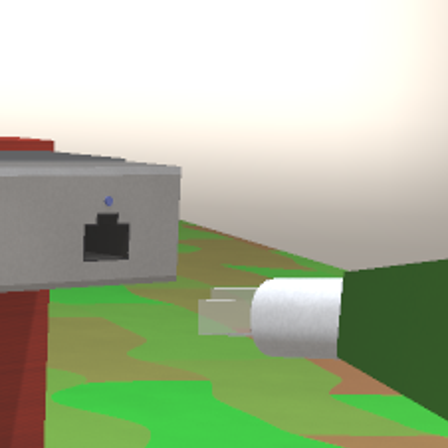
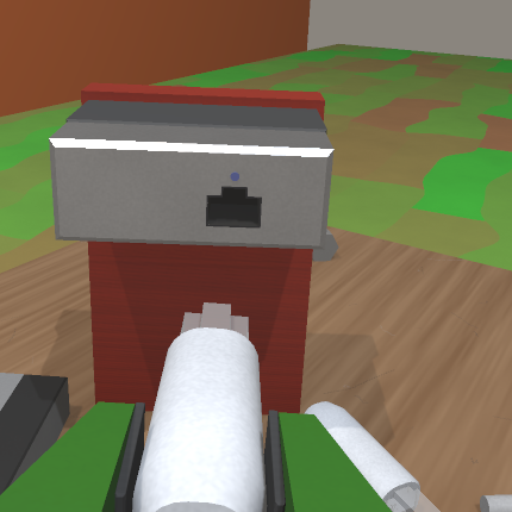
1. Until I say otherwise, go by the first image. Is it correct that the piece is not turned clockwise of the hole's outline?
No
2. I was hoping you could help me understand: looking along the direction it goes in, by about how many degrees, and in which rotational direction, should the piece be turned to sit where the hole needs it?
2° counterclockwise
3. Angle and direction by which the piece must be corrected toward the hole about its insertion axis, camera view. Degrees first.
2° counterclockwise
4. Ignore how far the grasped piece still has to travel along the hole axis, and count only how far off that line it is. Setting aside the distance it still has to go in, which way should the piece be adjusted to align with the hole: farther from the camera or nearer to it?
Farther
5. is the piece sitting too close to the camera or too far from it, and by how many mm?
too close to the camera, 0.8 mm
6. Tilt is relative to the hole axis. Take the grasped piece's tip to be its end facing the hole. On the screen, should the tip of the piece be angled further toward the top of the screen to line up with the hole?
Yes
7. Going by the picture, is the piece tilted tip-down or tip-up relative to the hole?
tip-down
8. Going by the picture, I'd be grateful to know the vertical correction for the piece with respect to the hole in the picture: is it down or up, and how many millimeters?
Up, 11.0 mm
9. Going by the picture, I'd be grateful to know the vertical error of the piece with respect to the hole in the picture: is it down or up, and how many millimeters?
Down, 11.0 mm
